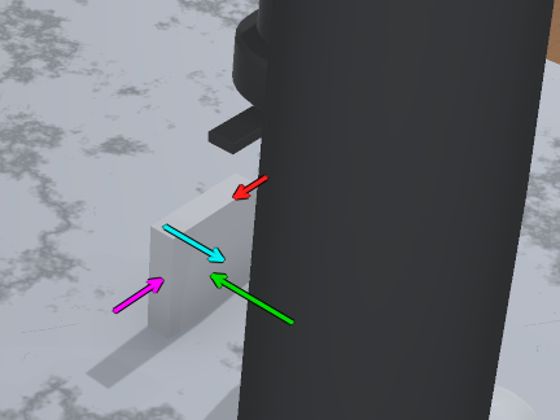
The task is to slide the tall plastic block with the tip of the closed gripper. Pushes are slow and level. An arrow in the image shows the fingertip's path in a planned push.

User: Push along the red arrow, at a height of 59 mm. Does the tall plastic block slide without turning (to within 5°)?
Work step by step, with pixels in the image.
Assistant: The push goes from (265, 177) to (235, 196).
In the image, it goes mostly left.
The center of mass is at (202, 255). Projected to the push's height, it's at (204, 217).
The push's line passes through the center of mass.
Pushing left, through the center of mass, slides it with almost no turn.
Answer: Yes
